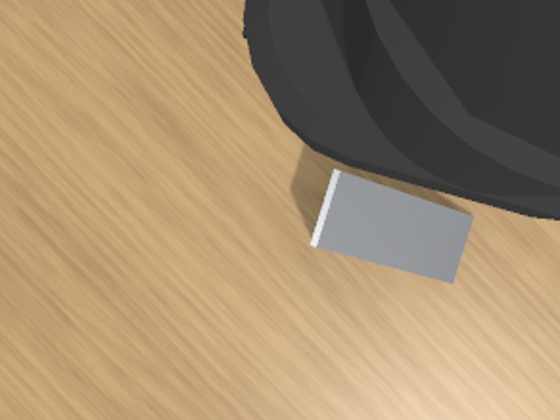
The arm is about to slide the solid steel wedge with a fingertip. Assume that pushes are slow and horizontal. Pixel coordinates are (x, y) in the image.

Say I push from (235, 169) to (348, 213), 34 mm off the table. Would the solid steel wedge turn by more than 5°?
No.
